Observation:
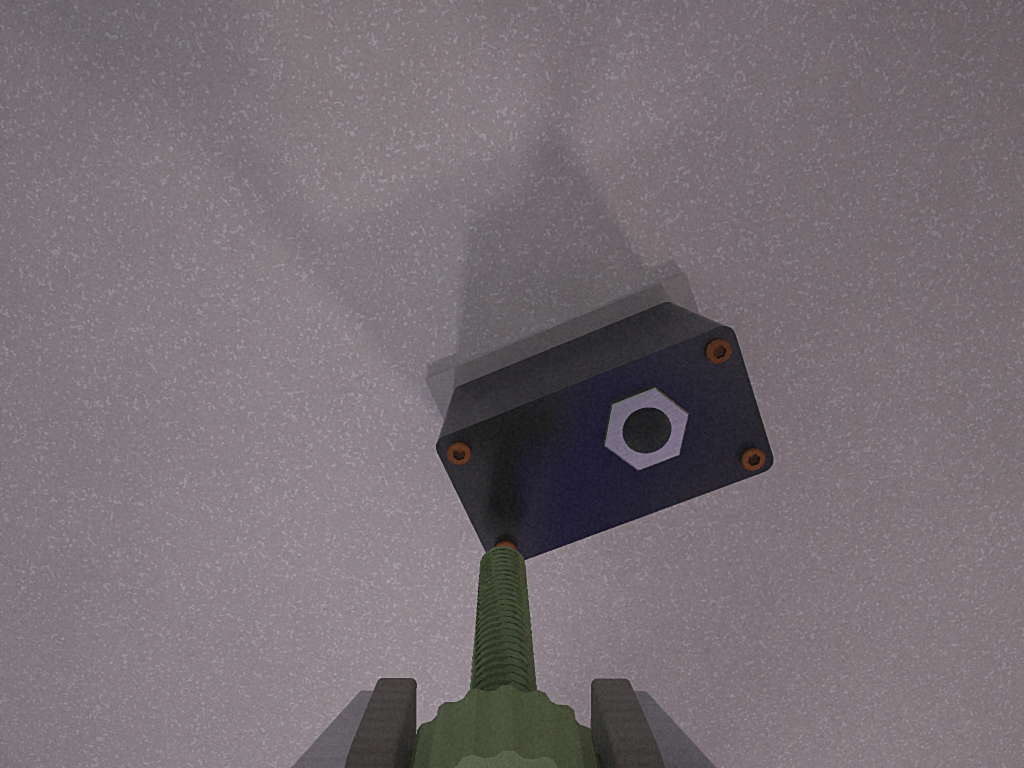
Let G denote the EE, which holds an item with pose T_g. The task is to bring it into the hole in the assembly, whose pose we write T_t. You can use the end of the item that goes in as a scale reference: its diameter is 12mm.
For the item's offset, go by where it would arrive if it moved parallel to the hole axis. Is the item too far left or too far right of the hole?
left
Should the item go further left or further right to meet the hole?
right
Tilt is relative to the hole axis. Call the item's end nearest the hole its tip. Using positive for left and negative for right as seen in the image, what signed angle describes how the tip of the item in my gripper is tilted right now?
1.7°
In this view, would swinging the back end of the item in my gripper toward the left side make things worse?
No
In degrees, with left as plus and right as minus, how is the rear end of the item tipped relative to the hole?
-1.7°
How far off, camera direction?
22.6 mm too far from the camera.
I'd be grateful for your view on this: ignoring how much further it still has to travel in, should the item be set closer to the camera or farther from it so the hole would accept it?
closer
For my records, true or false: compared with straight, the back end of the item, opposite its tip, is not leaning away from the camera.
True
